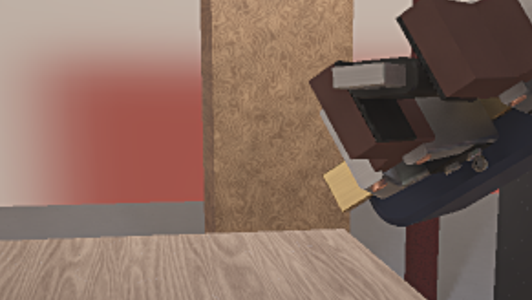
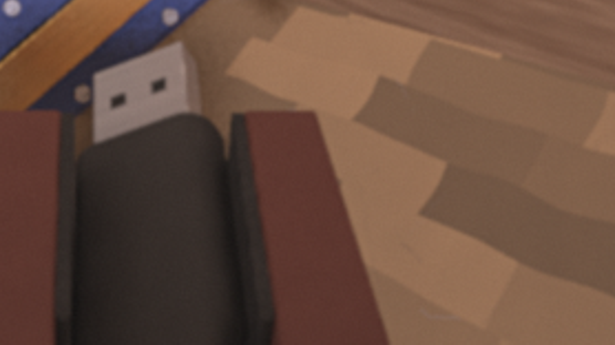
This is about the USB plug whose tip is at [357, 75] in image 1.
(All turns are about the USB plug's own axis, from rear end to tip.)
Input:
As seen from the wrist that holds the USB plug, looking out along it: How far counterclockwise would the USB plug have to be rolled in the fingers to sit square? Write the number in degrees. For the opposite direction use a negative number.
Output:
-28
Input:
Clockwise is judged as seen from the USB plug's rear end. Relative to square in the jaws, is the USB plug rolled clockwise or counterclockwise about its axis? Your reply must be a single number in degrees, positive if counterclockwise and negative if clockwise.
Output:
28
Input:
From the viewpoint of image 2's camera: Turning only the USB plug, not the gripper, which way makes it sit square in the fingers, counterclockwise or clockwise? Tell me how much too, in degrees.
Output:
28° clockwise
